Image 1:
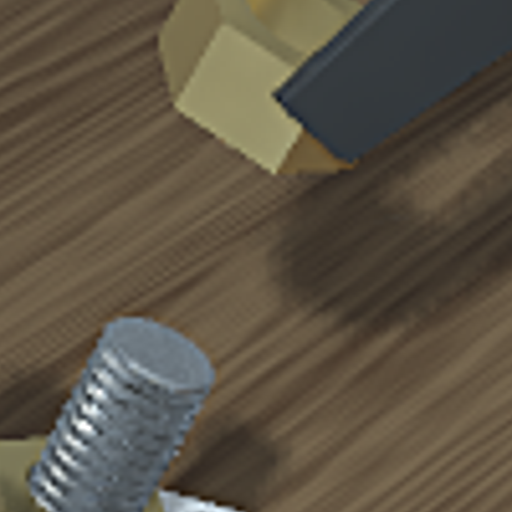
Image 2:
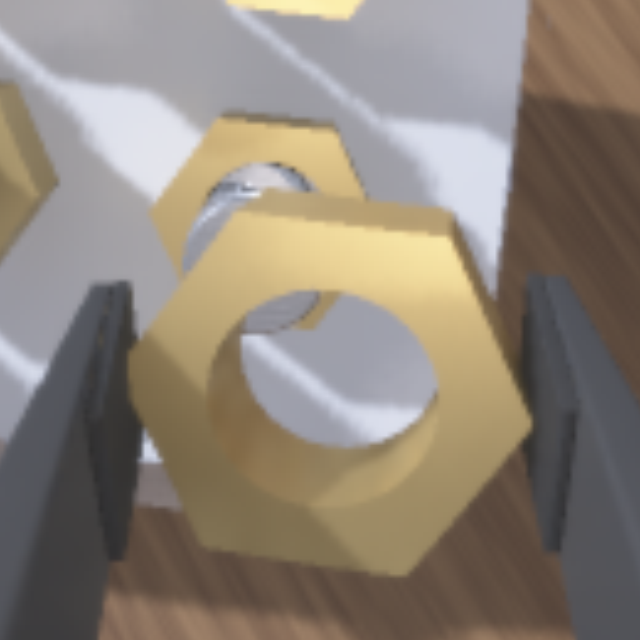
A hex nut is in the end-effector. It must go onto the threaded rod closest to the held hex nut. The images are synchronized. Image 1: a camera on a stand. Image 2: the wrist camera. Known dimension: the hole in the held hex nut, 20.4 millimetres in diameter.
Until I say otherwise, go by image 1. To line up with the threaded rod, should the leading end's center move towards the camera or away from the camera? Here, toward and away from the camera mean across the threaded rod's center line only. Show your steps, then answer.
Image 1: leading end at x=254, y=105, threaded rod at x=162, y=351
Image 2: leading end at x=341, y=352, threaded rod at x=254, y=266
Let g be the gap along the axis, d the offset away from image 1's camera, and s the offset to the right in image 1
s ≈ -5.4 mm
In image 1 it looks 41.0 mm out along the axis: 0.9 g + 0.43 d = 41.0
In image 2 it looks 10.6 mm across the axis (right is positive): 0.96 d - 0.28 s = 10.6
Solving: g = 41.0 mm, d = 9.5 mm
Final answer: towards
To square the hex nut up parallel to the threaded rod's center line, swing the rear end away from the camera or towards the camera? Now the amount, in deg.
away, 6°
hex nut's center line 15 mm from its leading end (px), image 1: x=298, y=30
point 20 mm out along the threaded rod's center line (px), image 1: x=216, y=250
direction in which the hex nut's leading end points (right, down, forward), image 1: [-0.48, 0.67, 0.57]
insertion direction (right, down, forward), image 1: [-0.46, 0.75, 0.48]
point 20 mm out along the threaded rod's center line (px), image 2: x=245, y=301
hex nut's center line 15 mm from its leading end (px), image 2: x=324, y=394
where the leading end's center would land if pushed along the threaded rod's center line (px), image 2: x=337, y=268
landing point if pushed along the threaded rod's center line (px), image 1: x=144, y=313
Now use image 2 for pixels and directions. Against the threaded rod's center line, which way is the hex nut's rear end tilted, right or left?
left
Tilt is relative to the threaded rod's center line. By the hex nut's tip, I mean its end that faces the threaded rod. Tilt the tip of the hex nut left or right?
Left
